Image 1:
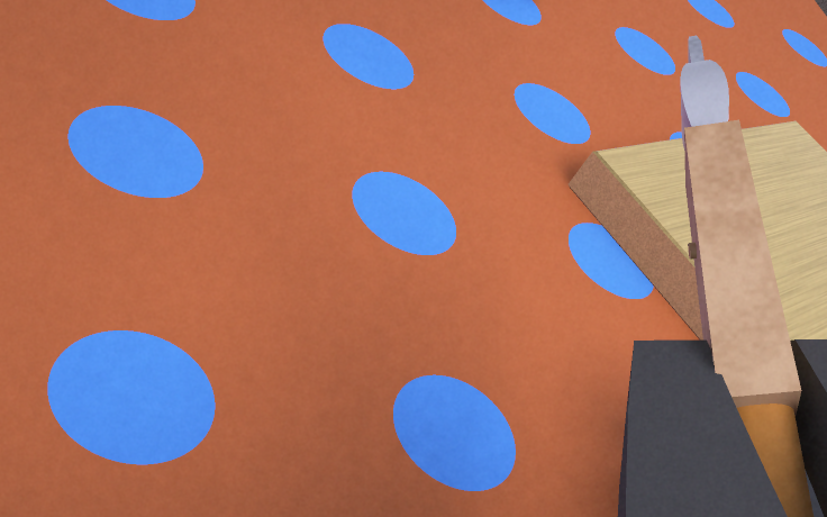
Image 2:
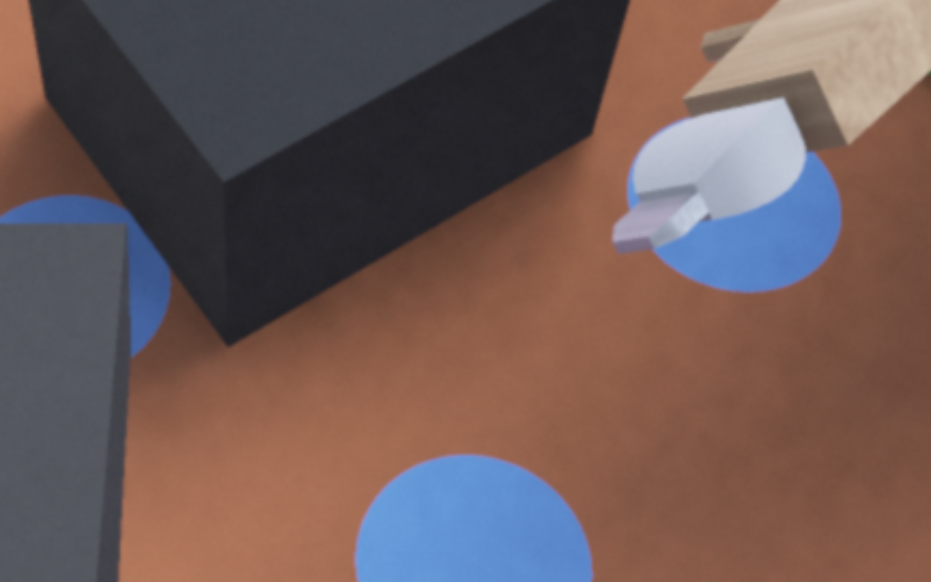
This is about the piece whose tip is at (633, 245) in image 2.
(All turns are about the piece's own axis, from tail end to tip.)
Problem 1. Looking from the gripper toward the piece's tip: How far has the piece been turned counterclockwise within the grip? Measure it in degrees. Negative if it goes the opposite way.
12

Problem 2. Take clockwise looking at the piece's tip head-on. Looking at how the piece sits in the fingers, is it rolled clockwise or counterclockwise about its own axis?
clockwise

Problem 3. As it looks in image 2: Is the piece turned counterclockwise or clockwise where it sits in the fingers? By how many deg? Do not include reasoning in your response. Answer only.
12 deg clockwise
